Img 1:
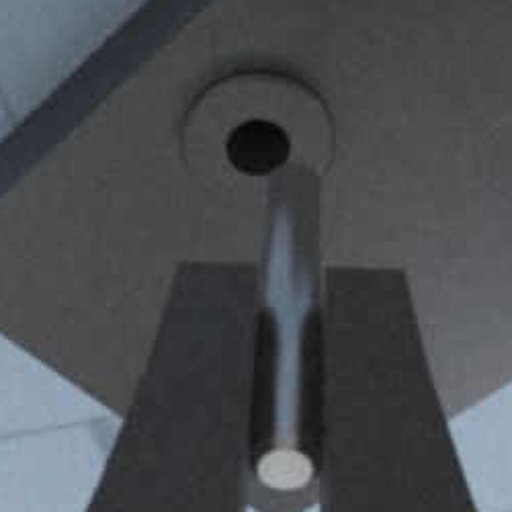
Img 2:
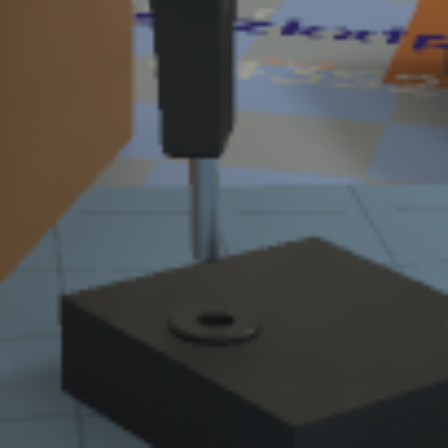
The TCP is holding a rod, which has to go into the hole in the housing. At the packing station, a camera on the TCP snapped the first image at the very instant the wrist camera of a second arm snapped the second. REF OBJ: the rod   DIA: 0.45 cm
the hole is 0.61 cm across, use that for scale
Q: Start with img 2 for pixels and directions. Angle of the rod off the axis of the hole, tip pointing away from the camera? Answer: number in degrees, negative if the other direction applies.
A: 3

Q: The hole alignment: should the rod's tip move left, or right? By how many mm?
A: right, 1.5 mm

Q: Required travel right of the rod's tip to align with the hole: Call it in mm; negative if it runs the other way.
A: 1.5

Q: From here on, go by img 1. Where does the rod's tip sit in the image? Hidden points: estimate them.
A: [294, 182]

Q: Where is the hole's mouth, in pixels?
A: [258, 148]

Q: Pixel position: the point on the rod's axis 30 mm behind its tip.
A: [286, 422]

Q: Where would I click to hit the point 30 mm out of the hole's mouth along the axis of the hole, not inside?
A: [262, 361]

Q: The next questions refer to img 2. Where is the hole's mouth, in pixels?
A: [215, 320]

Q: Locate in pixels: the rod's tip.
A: [206, 259]

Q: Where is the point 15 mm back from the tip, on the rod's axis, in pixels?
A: [204, 169]

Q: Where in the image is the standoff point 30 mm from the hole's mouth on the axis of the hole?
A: [218, 137]

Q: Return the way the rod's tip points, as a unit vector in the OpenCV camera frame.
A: [-0.02, 0.89, 0.46]

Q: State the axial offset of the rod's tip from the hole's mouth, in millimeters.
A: 9.1 mm

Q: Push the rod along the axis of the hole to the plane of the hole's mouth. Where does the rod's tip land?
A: [205, 312]

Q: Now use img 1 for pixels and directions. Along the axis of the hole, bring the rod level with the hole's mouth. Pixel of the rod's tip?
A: [290, 130]
